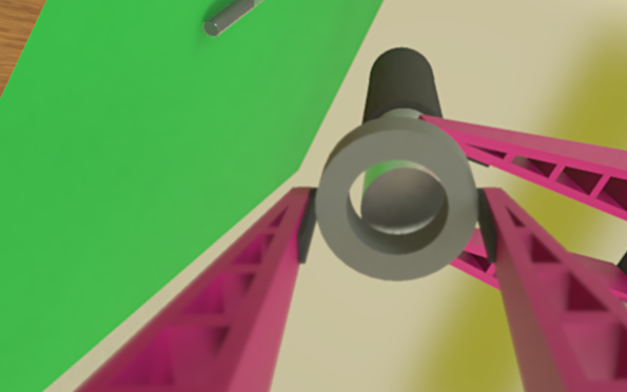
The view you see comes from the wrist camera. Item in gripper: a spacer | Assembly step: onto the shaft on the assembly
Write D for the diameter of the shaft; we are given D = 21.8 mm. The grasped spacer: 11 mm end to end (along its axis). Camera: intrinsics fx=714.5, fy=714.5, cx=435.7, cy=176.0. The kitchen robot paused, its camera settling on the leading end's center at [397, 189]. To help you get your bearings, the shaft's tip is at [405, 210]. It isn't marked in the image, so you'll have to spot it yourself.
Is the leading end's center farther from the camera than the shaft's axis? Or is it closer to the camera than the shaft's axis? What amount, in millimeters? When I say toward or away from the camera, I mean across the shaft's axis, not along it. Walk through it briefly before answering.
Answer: Leading end at [397, 189], shaft at [405, 210]
Gap along the axis ≈ 4.1 mm
Pushed straight on, it lands at [397, 183]
Its miss has a component of 26.4 px closer to the camera
Scale that way ≈ 3.89 px/mm
Offset = 26.4 / 3.89 = 6.8 mm
Answer: Closer, 6.8 mm

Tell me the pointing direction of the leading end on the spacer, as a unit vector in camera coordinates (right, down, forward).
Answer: [-0.05, -0.34, 0.94]

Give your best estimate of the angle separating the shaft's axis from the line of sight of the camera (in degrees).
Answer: 23 deg
